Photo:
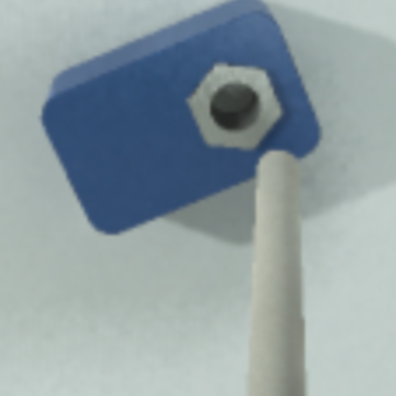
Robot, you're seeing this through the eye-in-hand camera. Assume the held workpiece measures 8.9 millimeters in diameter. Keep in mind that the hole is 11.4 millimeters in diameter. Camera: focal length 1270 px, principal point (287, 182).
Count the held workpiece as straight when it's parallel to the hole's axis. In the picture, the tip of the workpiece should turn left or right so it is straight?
left
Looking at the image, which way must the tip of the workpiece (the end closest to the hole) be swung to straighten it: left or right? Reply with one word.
left
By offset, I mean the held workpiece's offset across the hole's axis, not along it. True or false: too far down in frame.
True
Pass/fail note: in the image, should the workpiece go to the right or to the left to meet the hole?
To the left
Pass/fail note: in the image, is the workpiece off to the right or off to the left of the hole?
Off to the right
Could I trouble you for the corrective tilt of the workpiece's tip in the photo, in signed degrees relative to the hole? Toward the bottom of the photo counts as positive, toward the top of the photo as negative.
+5.5°
